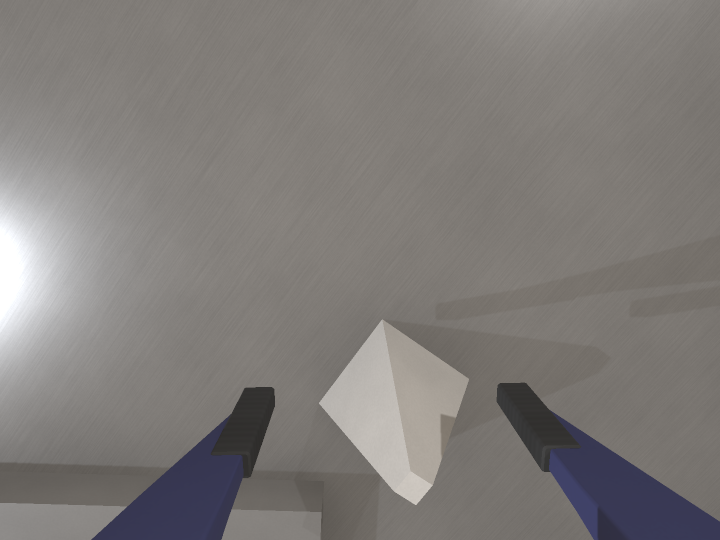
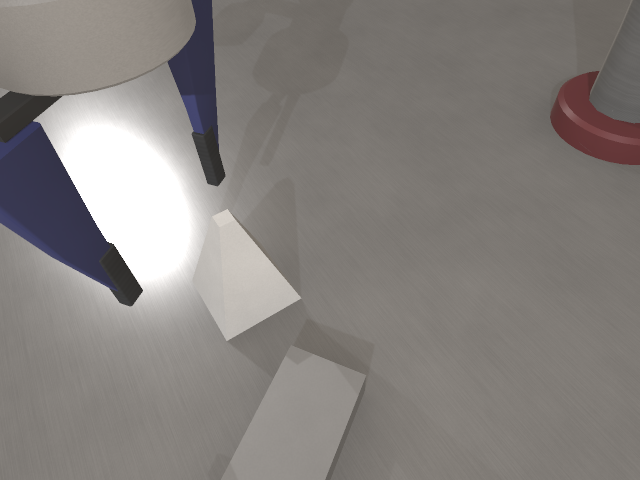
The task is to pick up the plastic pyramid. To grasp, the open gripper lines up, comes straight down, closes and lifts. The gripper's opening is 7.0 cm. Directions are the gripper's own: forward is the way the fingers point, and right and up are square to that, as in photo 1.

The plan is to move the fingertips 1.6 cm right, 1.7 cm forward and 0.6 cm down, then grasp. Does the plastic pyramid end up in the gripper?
No

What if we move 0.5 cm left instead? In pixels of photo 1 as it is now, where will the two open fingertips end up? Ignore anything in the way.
(258, 397) and (479, 393)

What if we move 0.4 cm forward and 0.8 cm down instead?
(278, 414) and (491, 410)

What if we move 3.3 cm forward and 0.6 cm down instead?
(290, 371) and (468, 368)

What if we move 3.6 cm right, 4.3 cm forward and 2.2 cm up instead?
(380, 292) and (553, 290)

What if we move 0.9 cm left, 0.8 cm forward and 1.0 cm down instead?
(253, 412) and (460, 408)

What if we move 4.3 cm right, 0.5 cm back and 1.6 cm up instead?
(413, 352) and (647, 349)

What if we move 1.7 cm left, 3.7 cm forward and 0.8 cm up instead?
(246, 333) and (424, 330)
